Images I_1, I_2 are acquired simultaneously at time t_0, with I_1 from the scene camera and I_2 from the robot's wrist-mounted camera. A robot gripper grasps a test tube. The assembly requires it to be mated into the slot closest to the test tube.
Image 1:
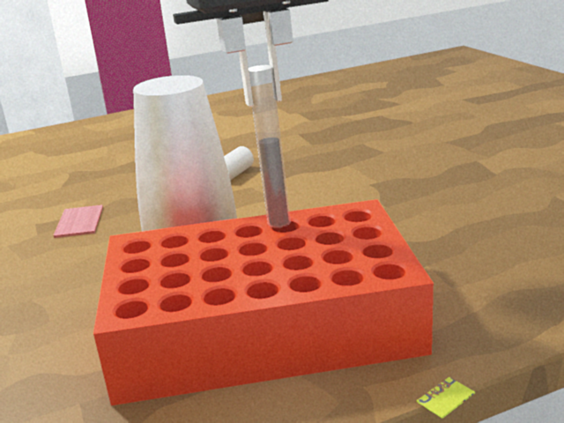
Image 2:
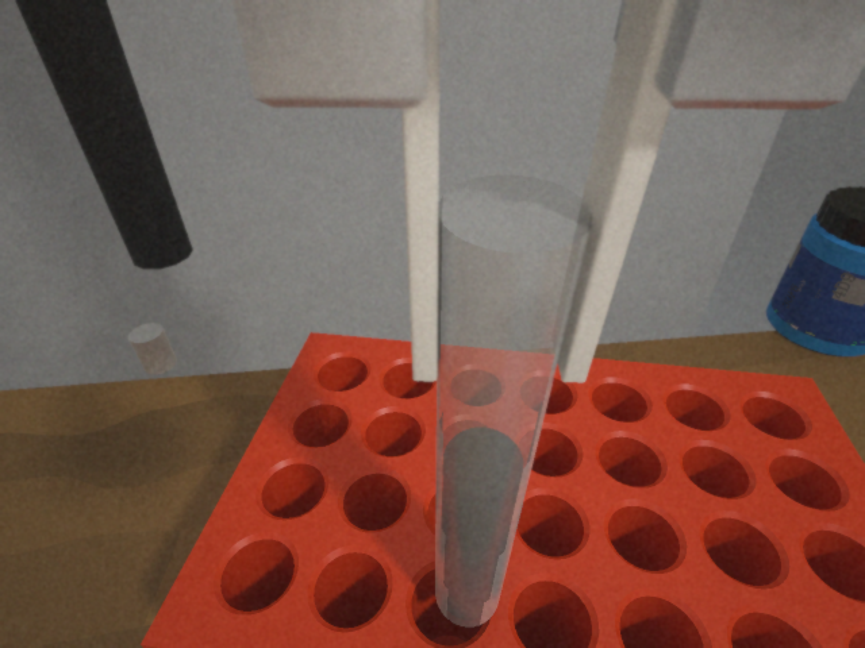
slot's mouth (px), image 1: [285, 225]
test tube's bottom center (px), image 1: [279, 223]
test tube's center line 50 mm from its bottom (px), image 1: [271, 158]
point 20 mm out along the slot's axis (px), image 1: [283, 200]
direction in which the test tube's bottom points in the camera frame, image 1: [0.12, 0.92, 0.38]
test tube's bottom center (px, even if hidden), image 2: [467, 592]
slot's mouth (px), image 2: [448, 601]
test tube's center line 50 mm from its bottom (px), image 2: [478, 497]
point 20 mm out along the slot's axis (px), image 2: [449, 565]
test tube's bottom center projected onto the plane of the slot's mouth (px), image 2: [466, 597]
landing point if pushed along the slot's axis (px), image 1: [279, 227]
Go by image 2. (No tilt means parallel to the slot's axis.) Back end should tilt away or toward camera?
away
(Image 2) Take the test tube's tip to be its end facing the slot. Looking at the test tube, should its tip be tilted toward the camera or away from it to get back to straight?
toward
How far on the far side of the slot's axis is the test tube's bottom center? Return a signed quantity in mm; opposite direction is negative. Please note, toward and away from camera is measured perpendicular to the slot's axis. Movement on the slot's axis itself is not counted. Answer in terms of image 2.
1.4
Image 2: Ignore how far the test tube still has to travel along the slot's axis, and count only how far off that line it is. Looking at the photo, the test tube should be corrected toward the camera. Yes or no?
Yes
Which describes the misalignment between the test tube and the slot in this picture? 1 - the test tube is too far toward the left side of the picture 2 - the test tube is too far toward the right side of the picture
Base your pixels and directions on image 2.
2
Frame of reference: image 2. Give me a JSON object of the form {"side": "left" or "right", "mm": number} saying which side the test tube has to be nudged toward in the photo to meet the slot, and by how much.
{"side": "left", "mm": 4.7}
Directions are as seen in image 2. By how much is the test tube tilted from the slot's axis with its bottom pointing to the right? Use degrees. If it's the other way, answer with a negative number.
-1
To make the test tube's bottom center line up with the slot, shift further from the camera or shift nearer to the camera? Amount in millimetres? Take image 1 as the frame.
further, 2.2 mm
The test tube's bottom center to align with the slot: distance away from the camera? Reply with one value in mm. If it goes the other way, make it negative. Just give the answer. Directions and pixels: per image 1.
2.2
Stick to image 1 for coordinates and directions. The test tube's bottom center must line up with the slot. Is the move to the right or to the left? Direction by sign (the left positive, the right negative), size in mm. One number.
-4.3
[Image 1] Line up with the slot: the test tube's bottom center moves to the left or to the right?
right
